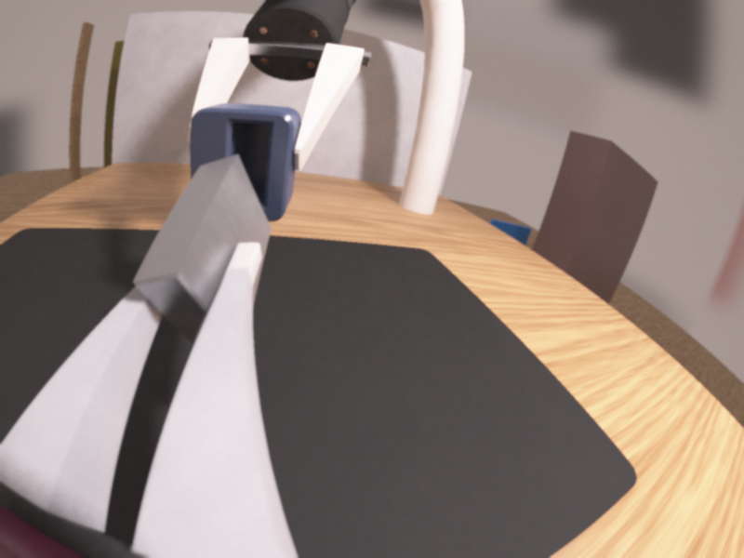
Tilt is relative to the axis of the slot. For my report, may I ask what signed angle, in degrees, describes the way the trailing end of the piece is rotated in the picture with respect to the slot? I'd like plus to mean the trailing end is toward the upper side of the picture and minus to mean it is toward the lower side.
-14°
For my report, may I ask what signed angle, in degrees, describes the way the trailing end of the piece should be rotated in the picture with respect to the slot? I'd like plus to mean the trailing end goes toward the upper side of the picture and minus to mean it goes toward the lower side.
+14°
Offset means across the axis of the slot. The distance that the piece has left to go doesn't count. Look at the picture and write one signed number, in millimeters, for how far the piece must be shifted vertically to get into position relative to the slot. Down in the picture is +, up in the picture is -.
-9.0 mm
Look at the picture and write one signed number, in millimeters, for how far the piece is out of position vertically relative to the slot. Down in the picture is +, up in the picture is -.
+9.0 mm
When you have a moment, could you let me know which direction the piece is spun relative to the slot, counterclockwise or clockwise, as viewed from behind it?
Counterclockwise
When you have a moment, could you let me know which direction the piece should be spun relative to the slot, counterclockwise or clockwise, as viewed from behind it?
Clockwise
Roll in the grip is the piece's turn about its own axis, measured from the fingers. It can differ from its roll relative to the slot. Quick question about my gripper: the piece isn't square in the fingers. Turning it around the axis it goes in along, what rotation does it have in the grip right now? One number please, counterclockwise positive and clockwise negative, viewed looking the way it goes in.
13°
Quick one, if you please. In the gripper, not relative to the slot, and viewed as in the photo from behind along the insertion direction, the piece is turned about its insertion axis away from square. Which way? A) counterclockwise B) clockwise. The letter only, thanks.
A
